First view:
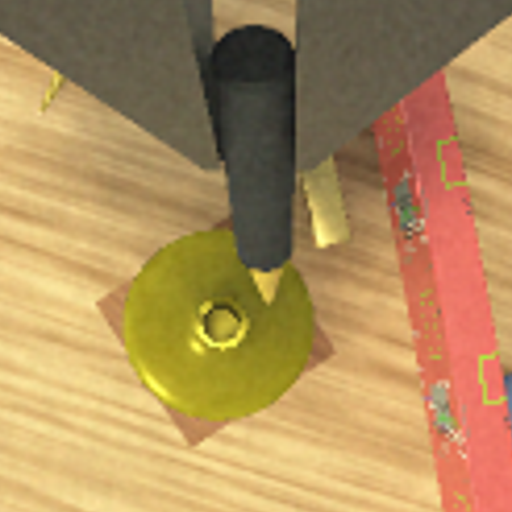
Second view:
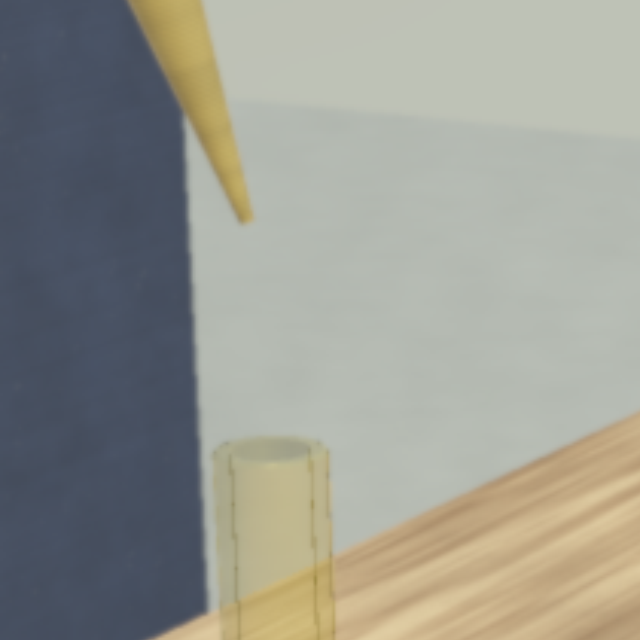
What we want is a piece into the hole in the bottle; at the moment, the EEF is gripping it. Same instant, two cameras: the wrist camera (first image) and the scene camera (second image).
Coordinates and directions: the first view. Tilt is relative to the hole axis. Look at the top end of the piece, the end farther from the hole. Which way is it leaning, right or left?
Left
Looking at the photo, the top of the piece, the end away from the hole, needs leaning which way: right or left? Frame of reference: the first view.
right
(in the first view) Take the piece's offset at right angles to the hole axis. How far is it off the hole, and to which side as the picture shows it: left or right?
9.7 mm to the right
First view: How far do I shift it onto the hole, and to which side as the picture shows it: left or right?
9.7 mm to the left
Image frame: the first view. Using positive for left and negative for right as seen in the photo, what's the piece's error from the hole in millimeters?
-9.7 mm
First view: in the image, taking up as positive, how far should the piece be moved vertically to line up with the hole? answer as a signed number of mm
-4.3 mm
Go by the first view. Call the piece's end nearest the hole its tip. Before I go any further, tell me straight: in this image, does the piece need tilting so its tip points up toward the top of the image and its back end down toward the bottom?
Yes
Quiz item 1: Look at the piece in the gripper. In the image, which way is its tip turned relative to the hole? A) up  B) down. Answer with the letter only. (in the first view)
B
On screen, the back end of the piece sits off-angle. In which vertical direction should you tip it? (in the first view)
Down
